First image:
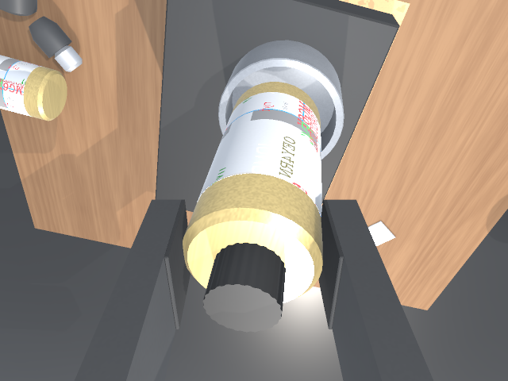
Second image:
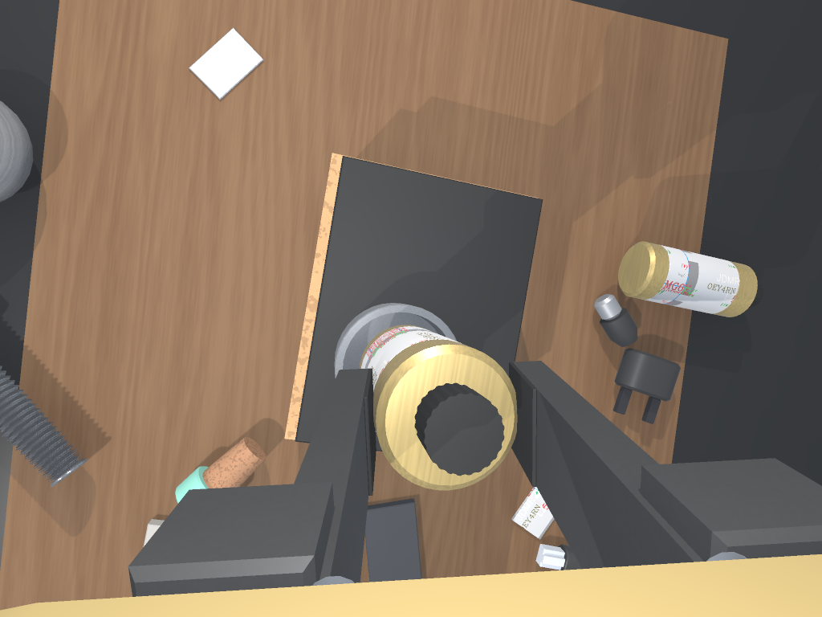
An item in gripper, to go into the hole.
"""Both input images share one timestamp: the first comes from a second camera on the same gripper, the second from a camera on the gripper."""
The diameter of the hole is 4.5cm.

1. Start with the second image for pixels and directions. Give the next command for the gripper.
It's lined up and straight, so guide it straight in.
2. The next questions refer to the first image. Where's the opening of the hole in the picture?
(279, 121)
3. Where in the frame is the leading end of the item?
(275, 122)
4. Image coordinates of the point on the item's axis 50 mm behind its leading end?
(261, 200)
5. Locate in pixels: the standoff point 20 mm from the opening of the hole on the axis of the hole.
(275, 146)
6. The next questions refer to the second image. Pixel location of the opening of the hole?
(400, 369)
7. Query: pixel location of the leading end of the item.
(404, 369)
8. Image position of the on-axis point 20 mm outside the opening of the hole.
(407, 378)
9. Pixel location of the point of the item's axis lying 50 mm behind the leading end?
(429, 396)
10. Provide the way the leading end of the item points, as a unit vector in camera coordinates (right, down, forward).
[-0.17, -0.04, 0.98]
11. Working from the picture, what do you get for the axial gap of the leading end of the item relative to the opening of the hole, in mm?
1 mm
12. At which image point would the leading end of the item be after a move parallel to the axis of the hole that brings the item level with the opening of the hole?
(403, 369)
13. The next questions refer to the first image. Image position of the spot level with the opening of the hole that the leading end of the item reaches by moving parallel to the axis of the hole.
(276, 120)
